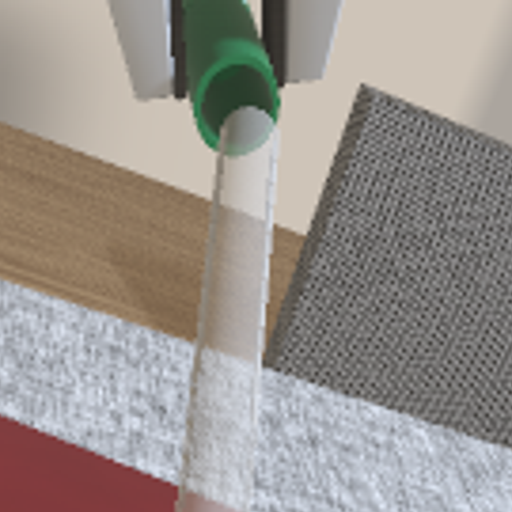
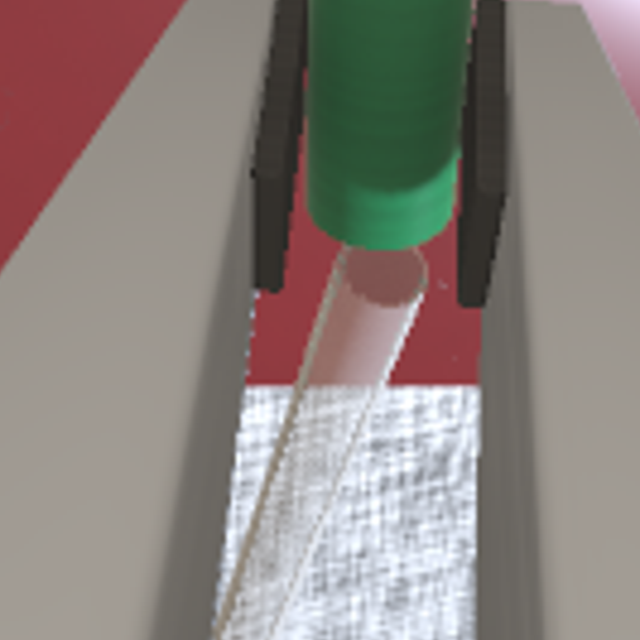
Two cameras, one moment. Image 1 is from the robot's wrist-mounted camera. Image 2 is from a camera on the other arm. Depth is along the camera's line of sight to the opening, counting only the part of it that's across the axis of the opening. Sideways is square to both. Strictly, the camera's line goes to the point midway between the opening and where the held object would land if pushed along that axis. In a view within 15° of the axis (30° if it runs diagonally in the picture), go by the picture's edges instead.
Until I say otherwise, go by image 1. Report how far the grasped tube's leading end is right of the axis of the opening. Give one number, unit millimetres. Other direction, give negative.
0.4
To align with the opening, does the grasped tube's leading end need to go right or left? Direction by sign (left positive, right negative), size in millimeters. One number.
0.4
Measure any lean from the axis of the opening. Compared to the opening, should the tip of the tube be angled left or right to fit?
Left.
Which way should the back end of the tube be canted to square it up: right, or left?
It should be canted right.
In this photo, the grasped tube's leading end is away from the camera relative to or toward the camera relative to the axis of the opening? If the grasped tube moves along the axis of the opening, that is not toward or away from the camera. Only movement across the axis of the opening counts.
away
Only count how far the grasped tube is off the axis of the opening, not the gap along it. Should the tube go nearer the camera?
Yes
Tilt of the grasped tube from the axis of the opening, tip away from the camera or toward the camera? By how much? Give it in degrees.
toward, 6°
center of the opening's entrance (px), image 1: (236, 107)
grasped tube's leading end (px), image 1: (249, 139)
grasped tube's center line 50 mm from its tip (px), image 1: (228, 355)
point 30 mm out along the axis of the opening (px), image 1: (260, 186)
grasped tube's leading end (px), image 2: (383, 268)
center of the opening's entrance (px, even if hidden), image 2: (379, 200)
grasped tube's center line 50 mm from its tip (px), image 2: (297, 496)
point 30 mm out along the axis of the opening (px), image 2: (367, 408)
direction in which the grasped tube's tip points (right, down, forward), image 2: [0.22, -0.66, -0.72]
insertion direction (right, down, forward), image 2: [0.05, -0.79, -0.61]
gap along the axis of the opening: 10.0 mm
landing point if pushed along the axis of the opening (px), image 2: (388, 193)
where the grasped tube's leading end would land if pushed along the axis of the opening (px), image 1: (241, 114)
